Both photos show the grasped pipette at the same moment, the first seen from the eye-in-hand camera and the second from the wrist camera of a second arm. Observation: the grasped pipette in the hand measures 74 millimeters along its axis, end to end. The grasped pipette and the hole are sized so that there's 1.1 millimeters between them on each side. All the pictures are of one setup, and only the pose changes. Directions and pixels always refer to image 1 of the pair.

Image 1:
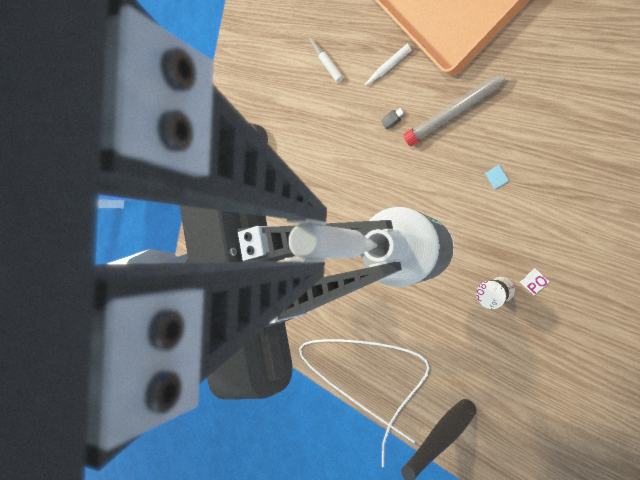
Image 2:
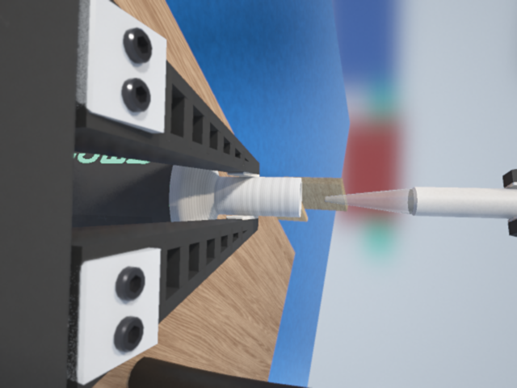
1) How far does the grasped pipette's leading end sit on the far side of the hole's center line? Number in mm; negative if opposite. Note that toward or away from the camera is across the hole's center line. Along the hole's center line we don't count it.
-2

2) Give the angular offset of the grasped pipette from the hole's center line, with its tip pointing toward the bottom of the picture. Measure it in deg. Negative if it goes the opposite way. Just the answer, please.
0.0

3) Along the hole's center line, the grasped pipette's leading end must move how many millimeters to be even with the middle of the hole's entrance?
9 mm

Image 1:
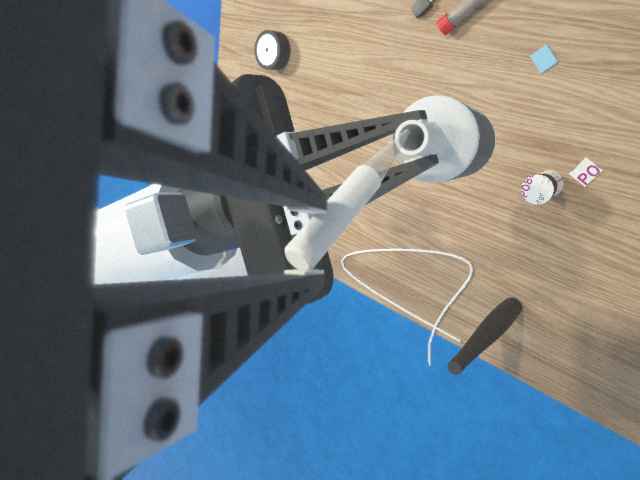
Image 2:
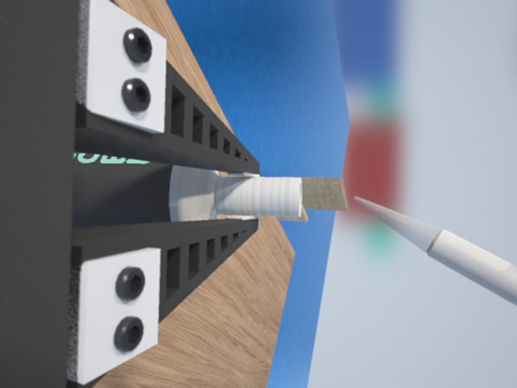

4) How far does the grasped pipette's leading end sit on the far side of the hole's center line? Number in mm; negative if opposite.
-4

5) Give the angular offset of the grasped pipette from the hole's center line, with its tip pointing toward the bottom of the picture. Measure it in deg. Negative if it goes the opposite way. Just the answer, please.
-33.6

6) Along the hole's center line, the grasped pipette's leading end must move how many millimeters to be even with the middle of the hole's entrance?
20 mm

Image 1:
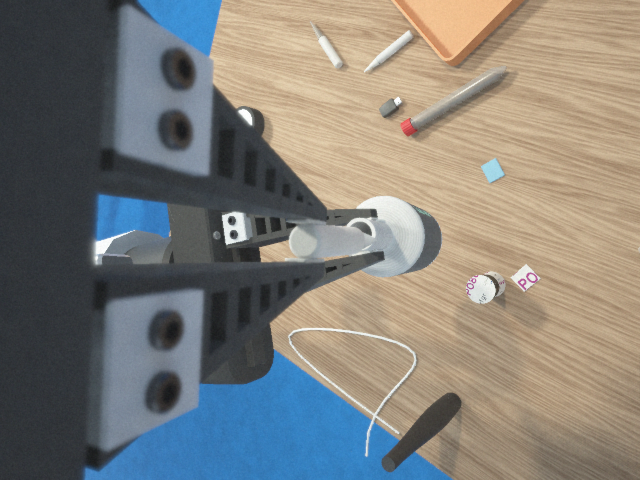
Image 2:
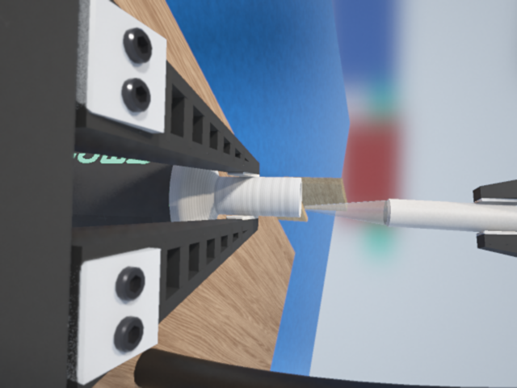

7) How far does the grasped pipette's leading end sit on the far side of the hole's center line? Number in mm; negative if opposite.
-8

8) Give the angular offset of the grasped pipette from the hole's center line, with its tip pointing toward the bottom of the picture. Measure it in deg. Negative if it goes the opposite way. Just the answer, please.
-1.4

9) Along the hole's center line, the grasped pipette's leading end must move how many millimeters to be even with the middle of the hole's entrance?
1 mm
